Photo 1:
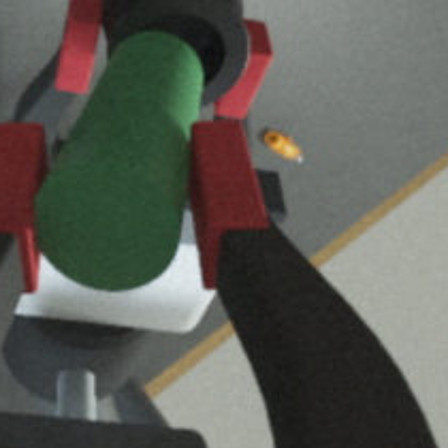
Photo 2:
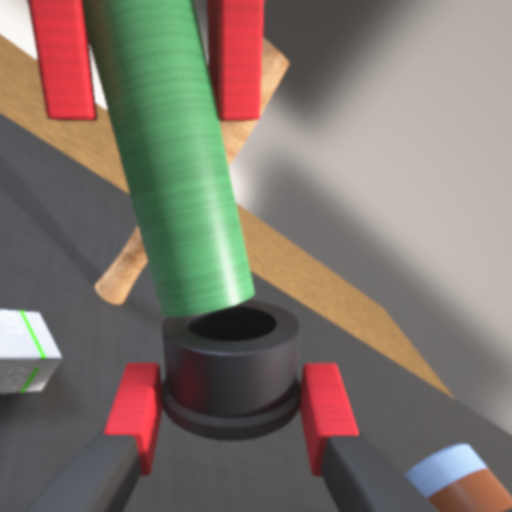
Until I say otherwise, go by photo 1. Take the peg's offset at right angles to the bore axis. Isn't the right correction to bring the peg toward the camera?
Yes
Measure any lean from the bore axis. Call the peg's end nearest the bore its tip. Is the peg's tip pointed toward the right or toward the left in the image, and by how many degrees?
Toward the right, 8°
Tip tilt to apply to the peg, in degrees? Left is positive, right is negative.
+8°
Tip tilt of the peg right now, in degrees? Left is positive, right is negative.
-8°
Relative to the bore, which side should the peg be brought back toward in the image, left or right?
Right
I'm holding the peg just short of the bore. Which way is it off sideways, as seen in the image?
Left.
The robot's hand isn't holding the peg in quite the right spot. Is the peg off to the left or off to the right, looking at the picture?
It's off to the left.
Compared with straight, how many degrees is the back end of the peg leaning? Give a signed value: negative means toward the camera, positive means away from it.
-14°
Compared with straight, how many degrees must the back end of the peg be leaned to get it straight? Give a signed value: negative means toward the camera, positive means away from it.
+14°
